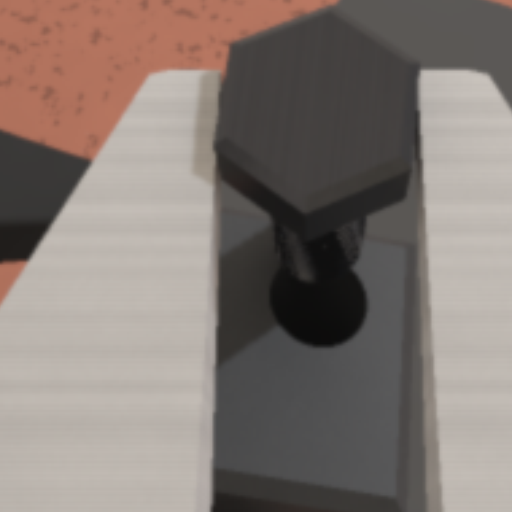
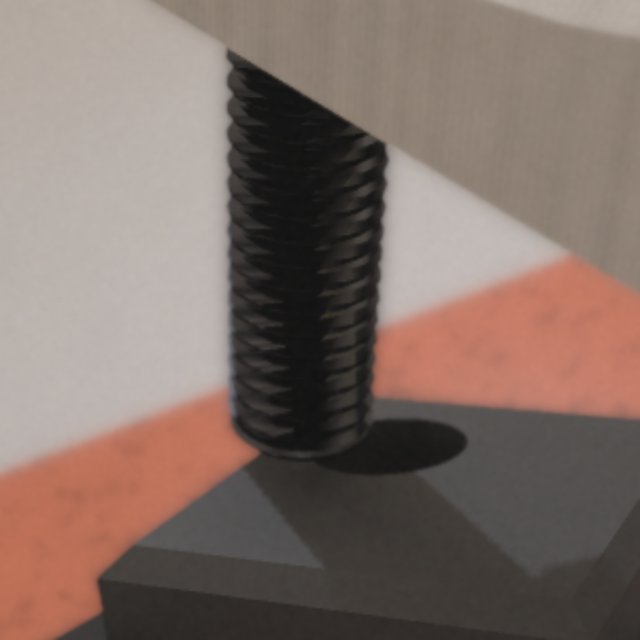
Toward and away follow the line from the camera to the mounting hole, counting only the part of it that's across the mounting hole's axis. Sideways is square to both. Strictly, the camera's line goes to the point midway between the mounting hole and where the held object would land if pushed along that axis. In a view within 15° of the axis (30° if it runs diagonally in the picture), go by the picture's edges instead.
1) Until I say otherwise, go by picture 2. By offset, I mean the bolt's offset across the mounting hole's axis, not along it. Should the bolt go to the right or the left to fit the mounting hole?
It should go to the right.
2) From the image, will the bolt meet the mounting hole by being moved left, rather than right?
No
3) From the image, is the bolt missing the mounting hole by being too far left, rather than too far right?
Yes
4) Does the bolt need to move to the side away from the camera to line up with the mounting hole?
No
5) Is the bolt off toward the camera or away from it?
away
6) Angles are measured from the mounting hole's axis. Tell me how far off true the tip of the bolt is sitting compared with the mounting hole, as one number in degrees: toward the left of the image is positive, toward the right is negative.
7°
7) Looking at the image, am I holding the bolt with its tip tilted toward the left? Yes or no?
Yes
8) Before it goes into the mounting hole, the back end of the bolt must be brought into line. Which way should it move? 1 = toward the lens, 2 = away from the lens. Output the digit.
2
